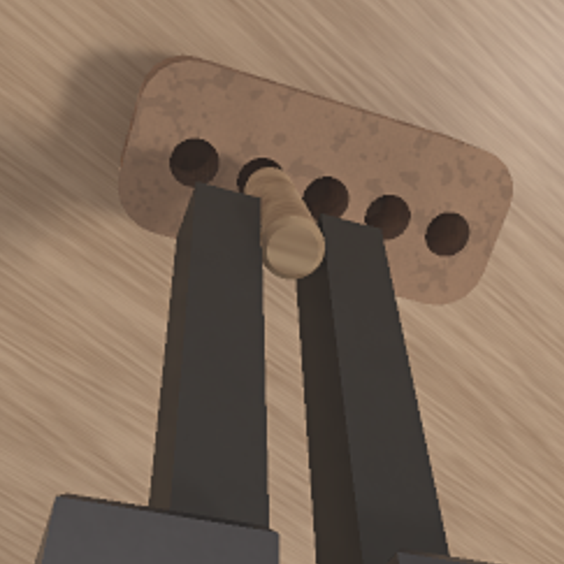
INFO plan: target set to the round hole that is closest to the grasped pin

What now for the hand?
Tilt the grasped pin's rear end 5° right, pivoting on its tip. Then push it straight in.
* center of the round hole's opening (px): [261, 181]
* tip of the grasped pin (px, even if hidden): [268, 190]
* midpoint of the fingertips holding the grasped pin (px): [277, 224]
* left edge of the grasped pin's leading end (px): [250, 190]
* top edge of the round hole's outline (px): [261, 157]
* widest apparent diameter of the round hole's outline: 49 px
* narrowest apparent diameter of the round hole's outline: 47 px
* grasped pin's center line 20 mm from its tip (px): [279, 215]
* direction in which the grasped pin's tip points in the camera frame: [-0.05, -0.24, 0.97]
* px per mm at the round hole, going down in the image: 4.9
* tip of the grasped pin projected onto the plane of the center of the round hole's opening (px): [261, 180]
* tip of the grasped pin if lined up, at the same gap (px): [268, 191]
